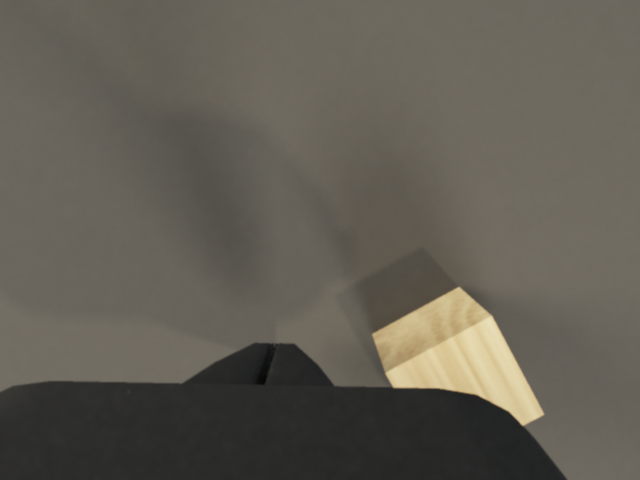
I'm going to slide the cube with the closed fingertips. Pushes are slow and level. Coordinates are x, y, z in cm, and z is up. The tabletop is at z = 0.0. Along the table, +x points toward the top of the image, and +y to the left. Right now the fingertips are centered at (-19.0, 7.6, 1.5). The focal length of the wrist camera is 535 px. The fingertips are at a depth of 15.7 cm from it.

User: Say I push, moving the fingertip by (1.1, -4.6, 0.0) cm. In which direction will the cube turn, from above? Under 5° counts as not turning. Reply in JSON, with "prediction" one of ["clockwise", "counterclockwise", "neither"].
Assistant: {"prediction": "clockwise"}

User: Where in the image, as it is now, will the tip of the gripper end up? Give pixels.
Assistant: (430, 329)

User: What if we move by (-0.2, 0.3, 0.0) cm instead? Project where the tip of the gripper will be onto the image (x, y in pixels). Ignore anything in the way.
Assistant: (265, 371)

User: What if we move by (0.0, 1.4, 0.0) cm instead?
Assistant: (227, 366)
